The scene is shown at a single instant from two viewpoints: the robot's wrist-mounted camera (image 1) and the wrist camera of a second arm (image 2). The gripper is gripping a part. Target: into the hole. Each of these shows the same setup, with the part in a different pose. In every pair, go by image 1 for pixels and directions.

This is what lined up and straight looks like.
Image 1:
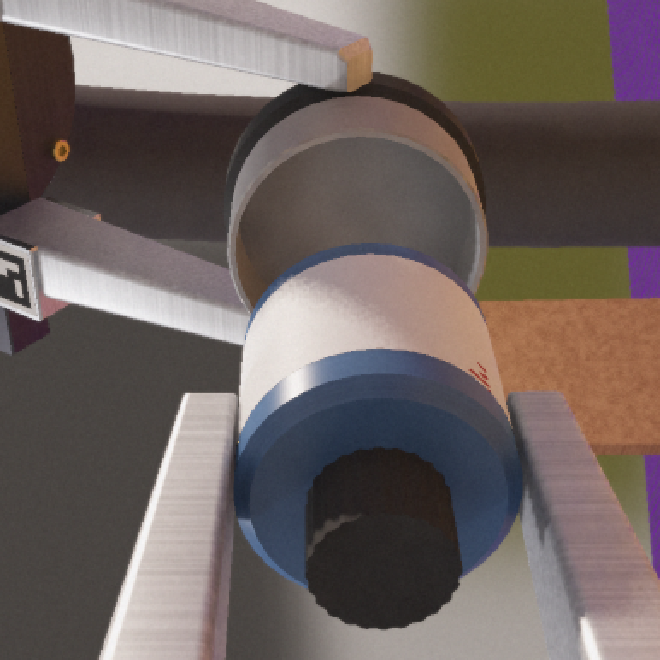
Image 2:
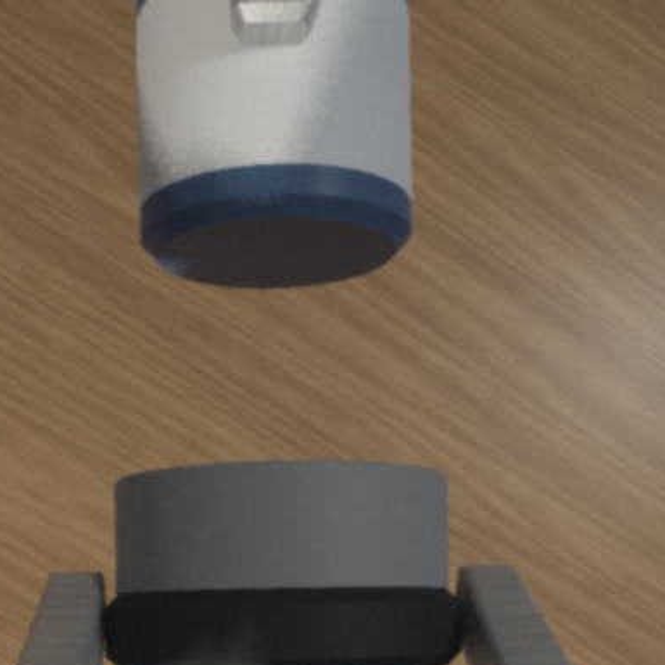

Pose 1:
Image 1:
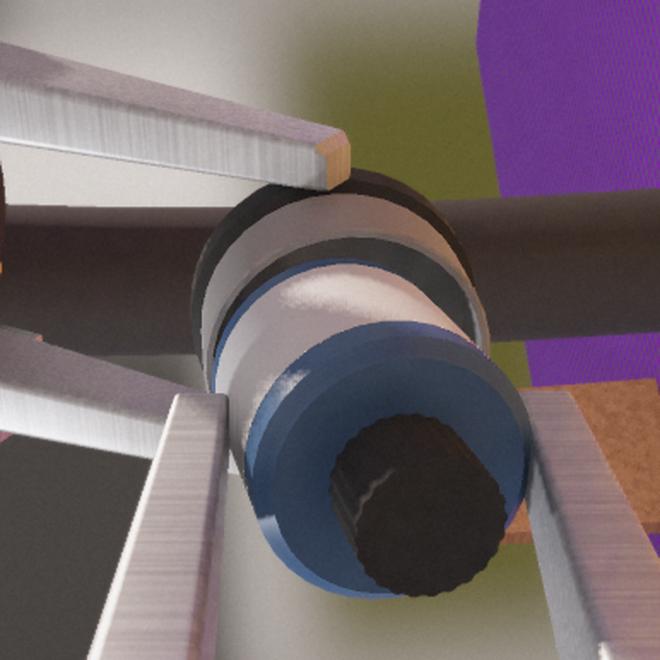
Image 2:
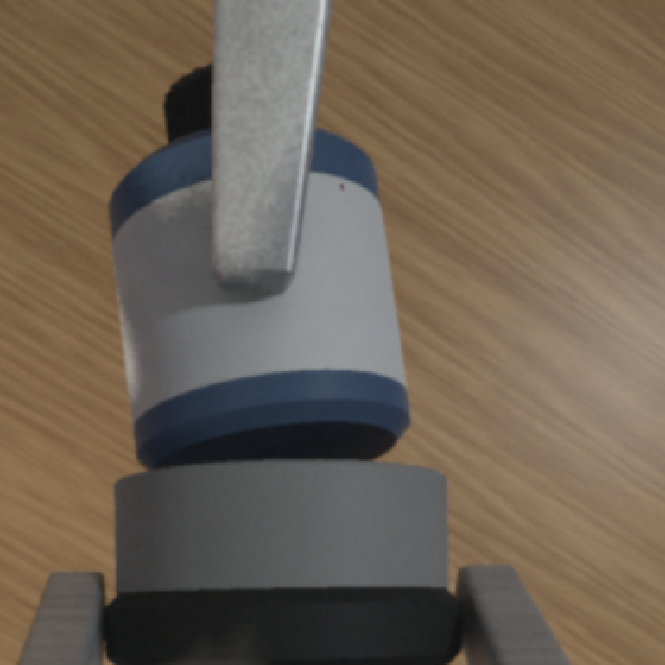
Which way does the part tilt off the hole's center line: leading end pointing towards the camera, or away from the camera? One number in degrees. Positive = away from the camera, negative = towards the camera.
4
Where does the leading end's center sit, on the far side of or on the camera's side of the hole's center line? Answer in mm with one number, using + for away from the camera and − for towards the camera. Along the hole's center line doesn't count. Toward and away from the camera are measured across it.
-1

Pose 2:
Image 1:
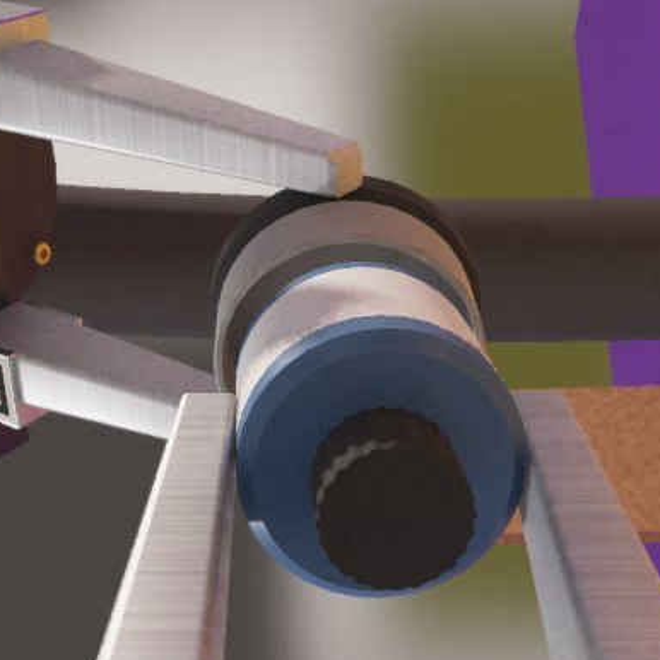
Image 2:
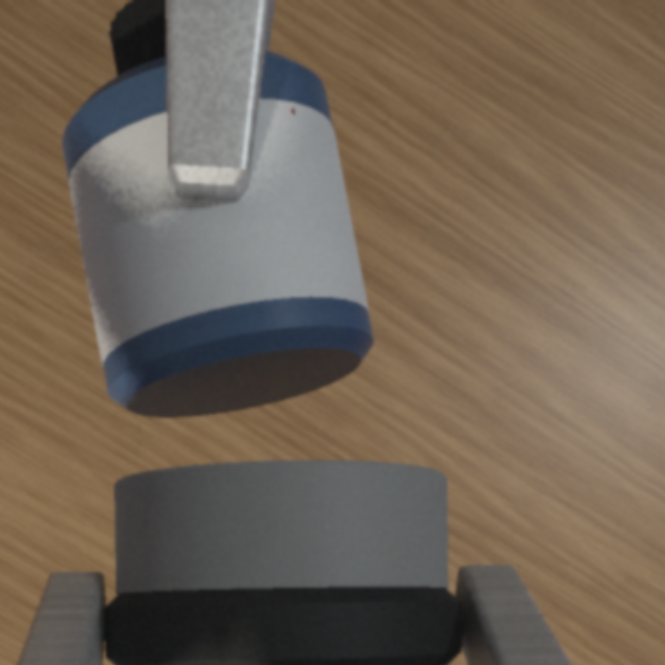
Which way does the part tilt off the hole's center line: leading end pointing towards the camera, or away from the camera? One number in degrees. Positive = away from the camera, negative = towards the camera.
9
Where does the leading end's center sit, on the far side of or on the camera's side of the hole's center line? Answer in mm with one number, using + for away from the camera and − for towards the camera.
-4

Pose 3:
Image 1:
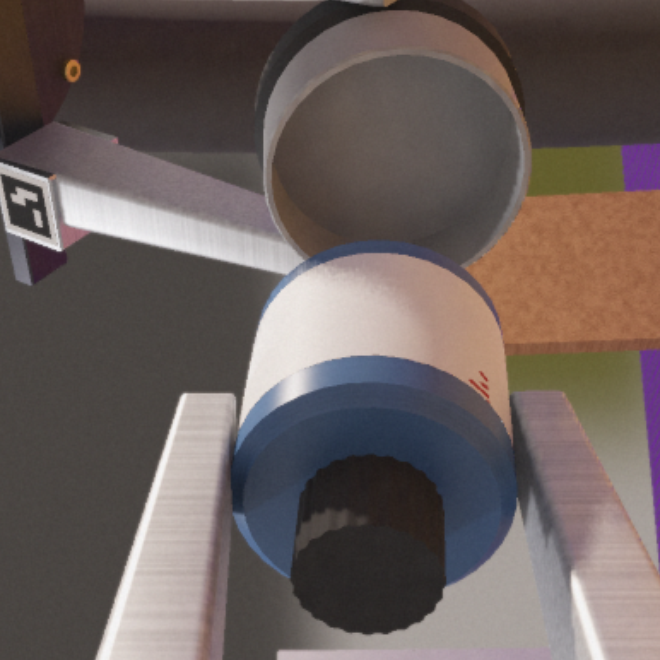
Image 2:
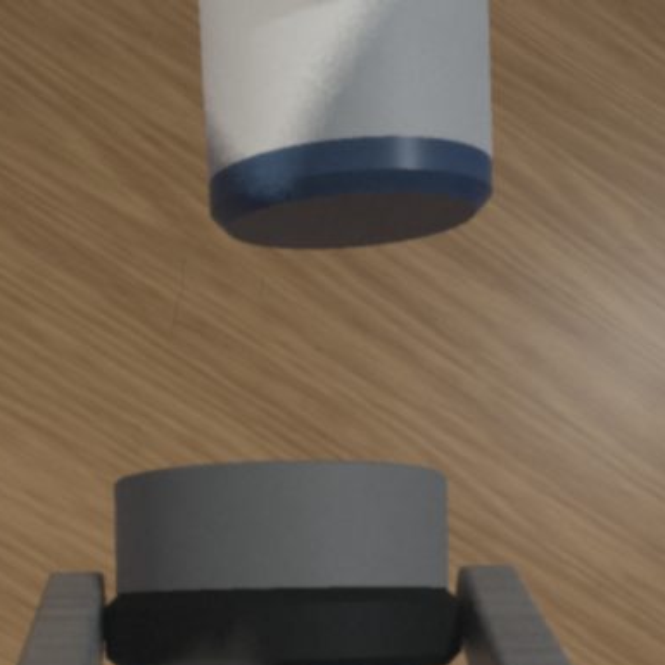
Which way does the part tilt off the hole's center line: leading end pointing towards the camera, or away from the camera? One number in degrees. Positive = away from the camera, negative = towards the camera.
3
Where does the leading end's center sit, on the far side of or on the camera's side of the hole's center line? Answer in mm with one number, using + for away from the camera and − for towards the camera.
8
